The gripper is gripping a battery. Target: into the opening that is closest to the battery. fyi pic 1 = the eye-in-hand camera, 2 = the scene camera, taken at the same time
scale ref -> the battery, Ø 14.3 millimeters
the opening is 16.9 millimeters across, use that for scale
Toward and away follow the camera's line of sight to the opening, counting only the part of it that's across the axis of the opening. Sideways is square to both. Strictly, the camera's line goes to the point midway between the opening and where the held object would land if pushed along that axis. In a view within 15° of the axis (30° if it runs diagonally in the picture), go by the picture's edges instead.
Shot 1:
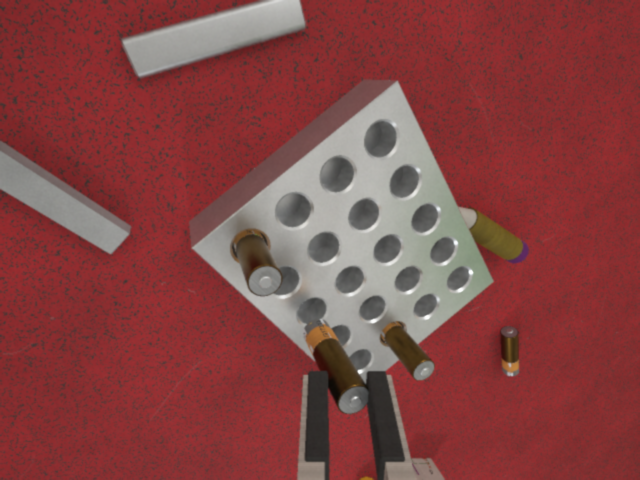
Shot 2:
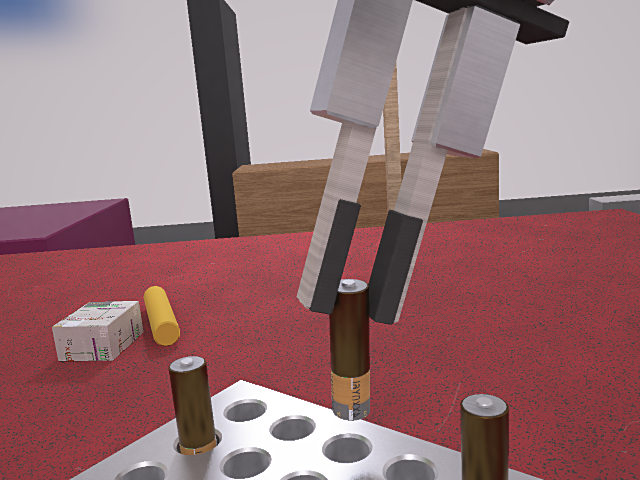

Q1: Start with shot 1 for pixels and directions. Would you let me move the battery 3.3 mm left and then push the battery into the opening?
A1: No. That move goes the wrong way. Tilt the battery's rear end 4° away from the camera, pivoting on its tip. Move the battery 3.3 mm right. Then push it straight in.
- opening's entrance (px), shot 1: [312, 312]
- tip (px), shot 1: [316, 330]
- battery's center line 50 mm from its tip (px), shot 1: [354, 400]
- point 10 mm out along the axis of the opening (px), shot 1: [319, 322]
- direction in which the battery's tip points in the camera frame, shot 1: [-0.31, -0.34, 0.89]
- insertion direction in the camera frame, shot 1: [-0.34, -0.39, 0.86]
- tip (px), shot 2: [351, 410]
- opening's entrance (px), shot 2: [346, 447]
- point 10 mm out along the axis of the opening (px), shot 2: [345, 423]
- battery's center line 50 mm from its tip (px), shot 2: [348, 285]
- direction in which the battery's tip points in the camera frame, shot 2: [0.03, 0.96, 0.28]
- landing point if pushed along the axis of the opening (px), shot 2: [353, 444]
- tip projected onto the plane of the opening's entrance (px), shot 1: [307, 315]

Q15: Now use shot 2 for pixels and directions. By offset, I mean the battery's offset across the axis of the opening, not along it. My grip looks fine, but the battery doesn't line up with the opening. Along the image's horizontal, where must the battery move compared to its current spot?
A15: To the left of it.
